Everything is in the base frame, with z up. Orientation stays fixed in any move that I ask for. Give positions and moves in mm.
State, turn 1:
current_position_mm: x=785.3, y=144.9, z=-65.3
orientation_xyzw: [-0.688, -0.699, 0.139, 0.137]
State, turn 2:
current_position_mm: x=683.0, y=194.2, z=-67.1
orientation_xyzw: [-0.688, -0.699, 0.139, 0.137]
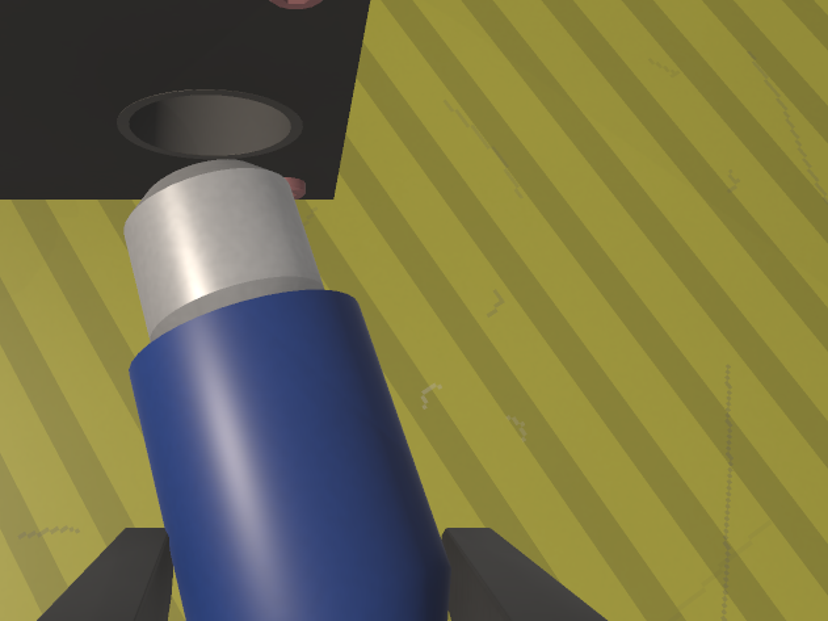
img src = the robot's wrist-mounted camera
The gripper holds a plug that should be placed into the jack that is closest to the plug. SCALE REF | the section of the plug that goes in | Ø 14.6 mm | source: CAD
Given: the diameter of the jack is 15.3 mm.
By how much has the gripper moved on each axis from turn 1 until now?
x=-102.3, y=49.3, z=-1.8
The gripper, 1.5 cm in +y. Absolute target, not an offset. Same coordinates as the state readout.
x=683.0, y=209.2, z=-67.1
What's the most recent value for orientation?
[-0.688, -0.699, 0.139, 0.137]
